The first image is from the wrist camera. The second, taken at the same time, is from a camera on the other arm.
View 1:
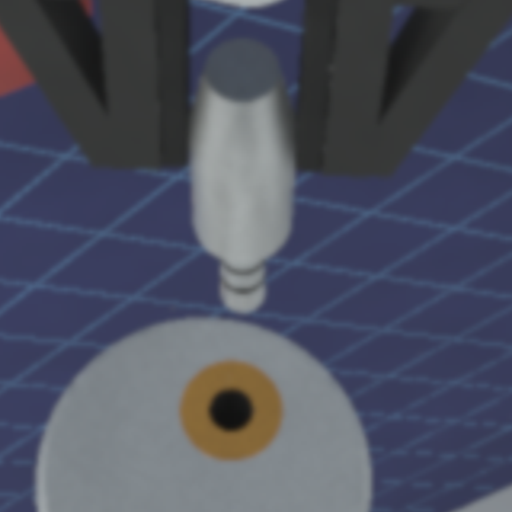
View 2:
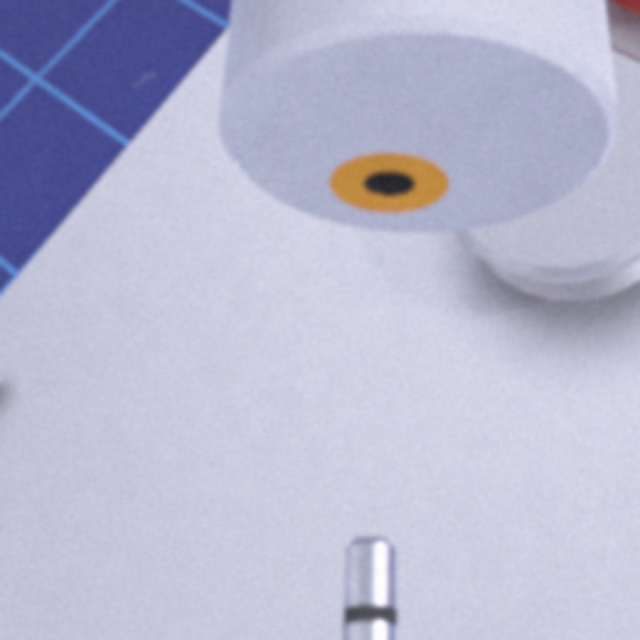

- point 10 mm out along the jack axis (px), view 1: [231, 376]
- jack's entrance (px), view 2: [389, 183]
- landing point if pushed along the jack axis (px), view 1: [241, 396]
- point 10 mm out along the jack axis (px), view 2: [387, 301]
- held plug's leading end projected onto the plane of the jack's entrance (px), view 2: [378, 192]
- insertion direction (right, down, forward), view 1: [0.00, 0.46, 0.89]
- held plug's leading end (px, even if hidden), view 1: [242, 294]

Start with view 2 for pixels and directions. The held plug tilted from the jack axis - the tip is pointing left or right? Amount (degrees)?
1 degree left
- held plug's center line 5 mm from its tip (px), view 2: [369, 623]
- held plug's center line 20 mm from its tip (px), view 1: [242, 181]
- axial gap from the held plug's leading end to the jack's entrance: 26 mm
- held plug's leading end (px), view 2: [370, 540]

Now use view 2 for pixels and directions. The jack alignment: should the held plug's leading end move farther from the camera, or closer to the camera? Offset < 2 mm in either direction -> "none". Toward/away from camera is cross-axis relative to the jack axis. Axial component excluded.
none
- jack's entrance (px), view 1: [231, 410]

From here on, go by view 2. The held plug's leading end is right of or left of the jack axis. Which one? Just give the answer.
left

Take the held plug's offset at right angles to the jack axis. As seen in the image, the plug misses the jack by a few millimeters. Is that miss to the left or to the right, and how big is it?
To the left, 1 mm
